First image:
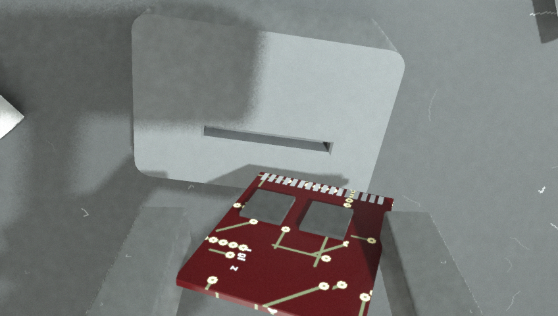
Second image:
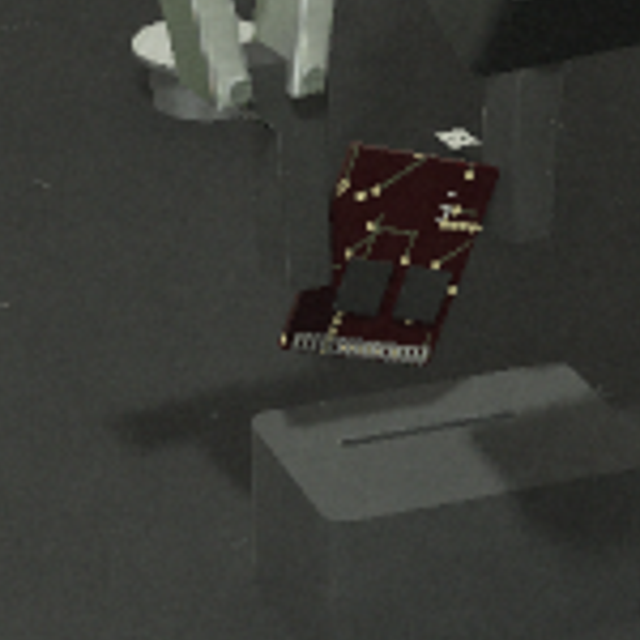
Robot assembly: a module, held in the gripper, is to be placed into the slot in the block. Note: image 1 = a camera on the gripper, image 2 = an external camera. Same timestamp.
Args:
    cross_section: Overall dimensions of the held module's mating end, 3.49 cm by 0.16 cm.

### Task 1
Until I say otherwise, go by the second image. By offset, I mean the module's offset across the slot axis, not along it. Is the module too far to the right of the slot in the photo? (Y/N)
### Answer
N

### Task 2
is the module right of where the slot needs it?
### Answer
no

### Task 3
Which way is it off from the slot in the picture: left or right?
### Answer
Left

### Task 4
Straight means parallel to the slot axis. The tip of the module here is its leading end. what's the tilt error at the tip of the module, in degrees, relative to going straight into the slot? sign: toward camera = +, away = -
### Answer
+7°

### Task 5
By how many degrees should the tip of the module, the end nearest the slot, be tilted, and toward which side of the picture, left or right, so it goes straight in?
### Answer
19° to the right

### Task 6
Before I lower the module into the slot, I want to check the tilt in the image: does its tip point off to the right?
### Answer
No

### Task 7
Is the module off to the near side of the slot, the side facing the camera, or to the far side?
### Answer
near

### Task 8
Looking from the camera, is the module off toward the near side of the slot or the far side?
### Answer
Near side

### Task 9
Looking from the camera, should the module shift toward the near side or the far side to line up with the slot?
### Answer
Far side

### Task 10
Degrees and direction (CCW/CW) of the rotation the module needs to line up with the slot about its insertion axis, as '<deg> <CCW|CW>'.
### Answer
8 CW
